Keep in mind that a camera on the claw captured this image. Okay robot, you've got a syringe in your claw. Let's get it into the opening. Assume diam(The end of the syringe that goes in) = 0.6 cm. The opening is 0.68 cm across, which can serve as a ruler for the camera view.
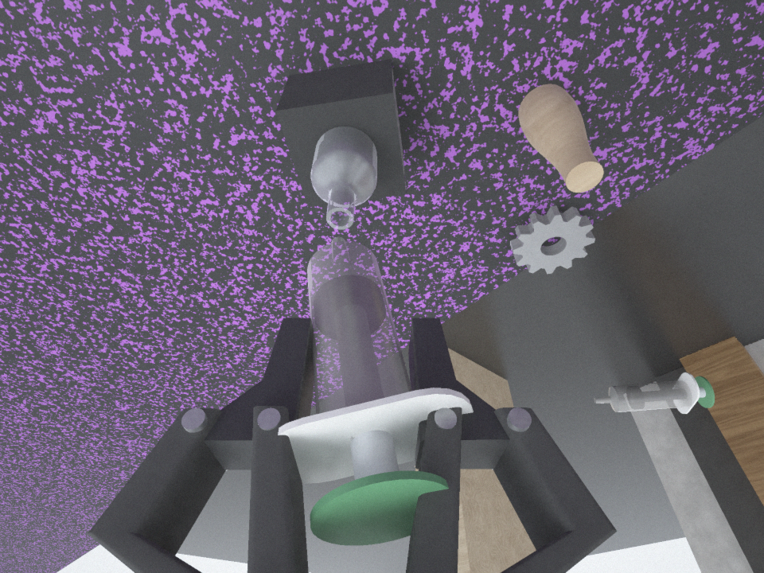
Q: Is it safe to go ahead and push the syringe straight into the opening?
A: No. Swing the syringe's rear end 8° left and 8° farther from the camera, pivoting on its leading end. Shift the syringe 4 mm closer to the camera. Then slide it straight in.
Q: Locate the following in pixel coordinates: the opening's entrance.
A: x=340, y=218
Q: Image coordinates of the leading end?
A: x=338, y=242
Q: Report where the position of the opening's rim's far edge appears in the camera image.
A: x=339, y=226
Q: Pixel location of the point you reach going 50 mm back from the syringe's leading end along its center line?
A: x=356, y=350
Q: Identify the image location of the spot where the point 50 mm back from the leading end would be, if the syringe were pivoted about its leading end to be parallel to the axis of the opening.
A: x=326, y=365
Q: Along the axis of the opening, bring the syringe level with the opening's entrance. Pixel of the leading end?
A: x=339, y=228
